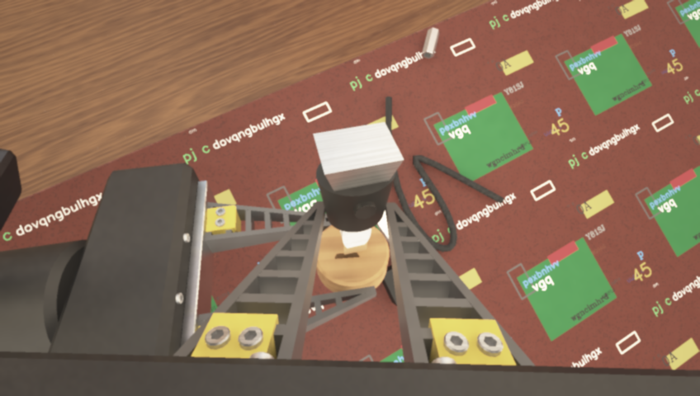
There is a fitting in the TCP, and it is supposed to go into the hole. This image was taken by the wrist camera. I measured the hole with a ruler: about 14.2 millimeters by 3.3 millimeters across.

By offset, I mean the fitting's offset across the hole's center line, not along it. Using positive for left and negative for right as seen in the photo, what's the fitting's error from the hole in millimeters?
-4.5 mm
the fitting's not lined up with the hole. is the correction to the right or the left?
to the left
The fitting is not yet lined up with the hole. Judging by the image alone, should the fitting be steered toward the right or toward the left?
Toward the left
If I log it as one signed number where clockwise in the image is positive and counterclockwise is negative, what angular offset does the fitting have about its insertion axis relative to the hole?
-9.8°
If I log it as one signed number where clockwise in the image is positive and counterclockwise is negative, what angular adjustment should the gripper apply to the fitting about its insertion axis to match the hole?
9.8°
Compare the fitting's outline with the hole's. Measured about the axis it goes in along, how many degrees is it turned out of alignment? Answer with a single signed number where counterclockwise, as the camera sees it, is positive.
+9.8 degrees
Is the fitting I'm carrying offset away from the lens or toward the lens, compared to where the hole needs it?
It's offset away from the lens.
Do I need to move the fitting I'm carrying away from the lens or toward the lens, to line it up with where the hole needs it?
I need to move it toward the lens.
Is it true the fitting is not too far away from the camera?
No
